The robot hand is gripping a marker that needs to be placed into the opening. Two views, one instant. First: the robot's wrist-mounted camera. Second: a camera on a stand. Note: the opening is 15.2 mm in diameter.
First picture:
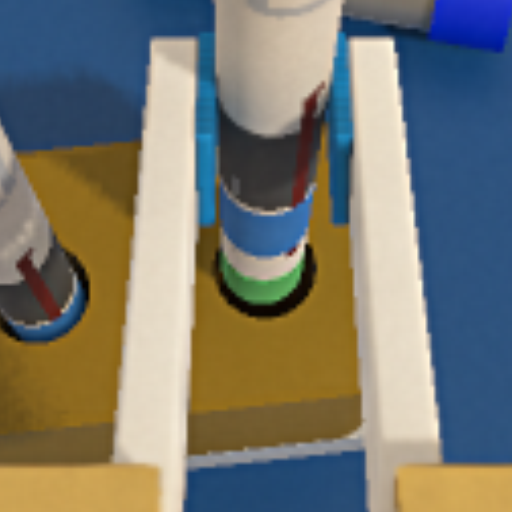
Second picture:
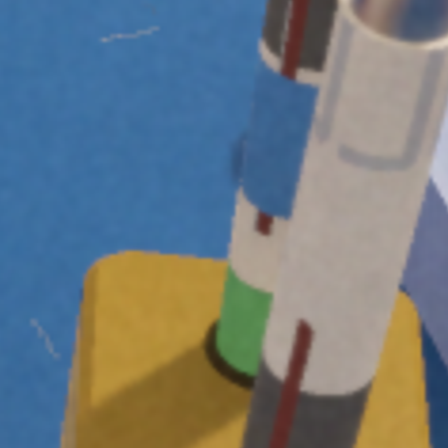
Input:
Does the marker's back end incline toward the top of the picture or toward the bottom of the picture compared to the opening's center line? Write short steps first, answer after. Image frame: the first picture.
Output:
Leading end at (261, 265)
50 mm back along its center line: (269, 147)
If it were straight, that would be at (262, 163)
The difference has a component of 15.5 px toward the top of the picture
At about 8.2 px/mm, that's 15.5 / 8.2 = 1.9 mm
Its back end leans asin(1.9 / 50) = 2° that way, so its leading end points toward the bottom of the picture
=> Up
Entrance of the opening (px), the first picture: (264, 268)
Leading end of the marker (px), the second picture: (264, 350)
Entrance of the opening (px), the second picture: (265, 350)
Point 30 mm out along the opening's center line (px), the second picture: (309, 153)
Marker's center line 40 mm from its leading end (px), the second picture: (310, 74)
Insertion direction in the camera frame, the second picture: [-0.11, 0.66, 0.74]
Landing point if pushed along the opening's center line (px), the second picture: (263, 352)
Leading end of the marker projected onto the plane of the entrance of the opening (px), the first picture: (261, 266)
